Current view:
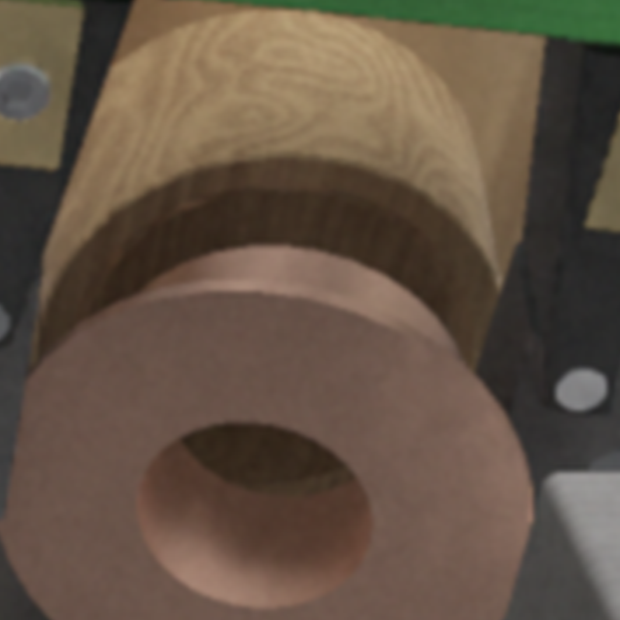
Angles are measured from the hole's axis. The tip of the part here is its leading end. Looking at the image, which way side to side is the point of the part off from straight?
Right
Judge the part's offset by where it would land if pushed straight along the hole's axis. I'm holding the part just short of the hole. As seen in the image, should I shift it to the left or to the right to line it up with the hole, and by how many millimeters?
To the left, 0.8 mm
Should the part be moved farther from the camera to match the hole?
Yes
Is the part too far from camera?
No
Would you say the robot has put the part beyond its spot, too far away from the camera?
No
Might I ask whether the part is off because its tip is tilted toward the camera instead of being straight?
No
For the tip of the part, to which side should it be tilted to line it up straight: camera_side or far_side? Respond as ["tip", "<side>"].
["tip", "camera_side"]
